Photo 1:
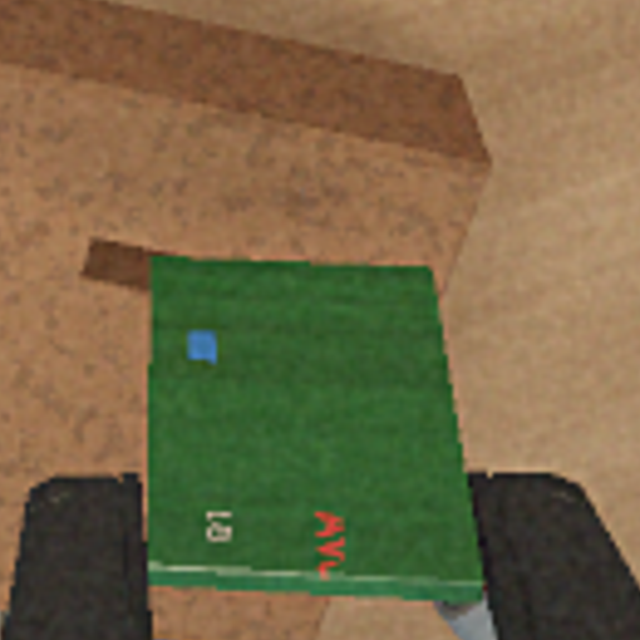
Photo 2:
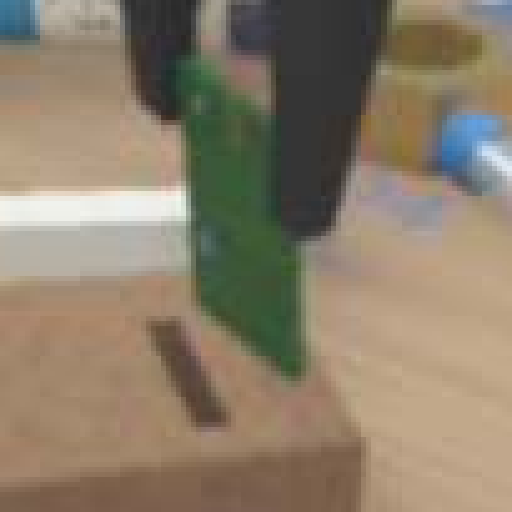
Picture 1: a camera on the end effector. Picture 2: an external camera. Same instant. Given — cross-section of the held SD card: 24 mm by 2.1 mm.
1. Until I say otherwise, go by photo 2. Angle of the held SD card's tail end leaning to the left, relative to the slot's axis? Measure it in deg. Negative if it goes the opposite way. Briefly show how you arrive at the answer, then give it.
Leading end at (248, 340)
30 mm back along its center line: (235, 108)
If it were straight, that would be at (259, 110)
The difference has a component of 24.8 px to the left
At about 8.66 px/mm, that's 24.8 / 8.66 = 2.9 mm
Its tail end leans asin(2.9 / 30) = 6° that way, so its leading end points to the right
Answer: 6
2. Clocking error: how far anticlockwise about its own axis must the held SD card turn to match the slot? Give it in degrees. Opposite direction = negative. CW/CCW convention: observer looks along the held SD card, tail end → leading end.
-14
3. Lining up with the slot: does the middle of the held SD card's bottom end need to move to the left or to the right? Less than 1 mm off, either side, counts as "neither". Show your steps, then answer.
Leading end at (248, 340), slot at (186, 371)
Gap along the axis ≈ 5.0 mm
Pushed straight in, it lands at (246, 376)
Its miss has a component of 60.4 px to the right
Scale that way ≈ 8.09 px/mm
Offset = 60.4 / 8.09 = 7.5 mm
Answer: left
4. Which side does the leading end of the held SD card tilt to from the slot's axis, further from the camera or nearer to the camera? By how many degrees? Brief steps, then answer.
Leading end at (248, 340)
30 mm back along its center line: (235, 108)
If it were straight, that would be at (259, 110)
The difference has a component of 3.1 px further from the camera
At about 3.98 px/mm, that's 3.1 / 3.98 = 0.8 mm
Its tail end leans asin(0.8 / 30) = 2° that way, so its leading end points nearer to the camera
Answer: nearer, 2°
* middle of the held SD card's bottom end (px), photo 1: (290, 269)
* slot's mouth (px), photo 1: (229, 288)
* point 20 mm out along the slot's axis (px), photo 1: (253, 454)
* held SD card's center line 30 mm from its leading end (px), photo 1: (311, 562)
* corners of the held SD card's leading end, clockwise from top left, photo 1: (150, 253), (432, 265), (430, 284), (150, 273)
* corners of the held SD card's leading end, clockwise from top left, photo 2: (193, 305), (208, 300), (305, 377), (290, 382)
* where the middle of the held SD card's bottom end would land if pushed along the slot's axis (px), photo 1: (282, 232)
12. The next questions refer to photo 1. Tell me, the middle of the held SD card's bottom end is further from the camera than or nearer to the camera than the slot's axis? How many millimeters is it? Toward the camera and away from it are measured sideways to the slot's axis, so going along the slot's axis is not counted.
nearer, 5.1 mm
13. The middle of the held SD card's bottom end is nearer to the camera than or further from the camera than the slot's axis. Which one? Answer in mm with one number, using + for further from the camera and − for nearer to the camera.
-5.1
